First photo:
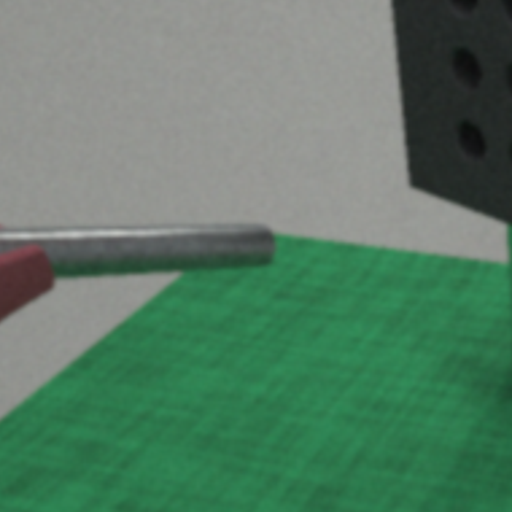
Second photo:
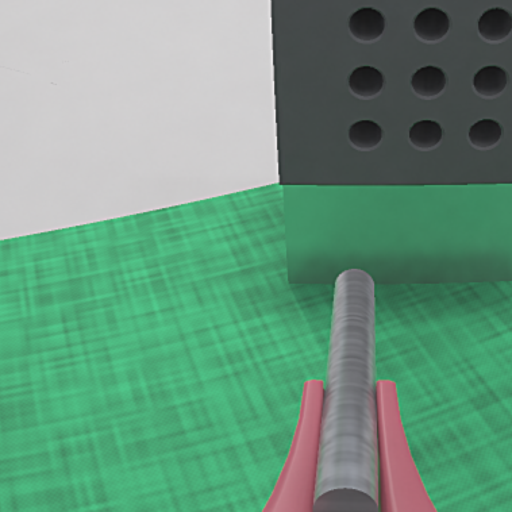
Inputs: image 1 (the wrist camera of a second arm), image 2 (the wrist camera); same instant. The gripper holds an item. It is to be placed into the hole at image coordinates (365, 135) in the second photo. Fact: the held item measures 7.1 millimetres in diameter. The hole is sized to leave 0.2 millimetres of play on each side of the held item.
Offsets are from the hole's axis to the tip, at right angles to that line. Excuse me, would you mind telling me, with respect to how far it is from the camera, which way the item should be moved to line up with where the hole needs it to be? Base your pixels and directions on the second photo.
Nearer the camera
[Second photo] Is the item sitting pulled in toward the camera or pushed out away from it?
Pushed out away from the camera, 4.2 mm.
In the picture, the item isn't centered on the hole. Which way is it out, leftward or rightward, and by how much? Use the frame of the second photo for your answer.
Leftward, 2.6 mm
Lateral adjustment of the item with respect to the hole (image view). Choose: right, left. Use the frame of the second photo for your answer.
Right
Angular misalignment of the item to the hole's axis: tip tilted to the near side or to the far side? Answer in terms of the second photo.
far side
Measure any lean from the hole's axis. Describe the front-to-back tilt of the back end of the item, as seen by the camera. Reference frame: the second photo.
Leaning toward the camera
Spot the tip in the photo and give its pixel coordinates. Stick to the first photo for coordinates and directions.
(262, 245)
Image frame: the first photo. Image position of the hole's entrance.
(469, 142)
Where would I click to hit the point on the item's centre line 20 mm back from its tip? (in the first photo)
(144, 250)
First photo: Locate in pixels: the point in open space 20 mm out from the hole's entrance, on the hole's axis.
(386, 176)
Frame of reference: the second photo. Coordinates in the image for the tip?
(354, 286)
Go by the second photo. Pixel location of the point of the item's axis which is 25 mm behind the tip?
(351, 352)
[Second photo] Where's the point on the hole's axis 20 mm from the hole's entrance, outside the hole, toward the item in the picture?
(366, 188)
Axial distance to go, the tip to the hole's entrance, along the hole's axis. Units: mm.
44.5 mm
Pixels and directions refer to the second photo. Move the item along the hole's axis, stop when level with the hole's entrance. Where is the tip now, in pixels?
(354, 151)
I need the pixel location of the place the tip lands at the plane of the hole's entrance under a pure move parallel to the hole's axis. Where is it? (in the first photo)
(461, 160)
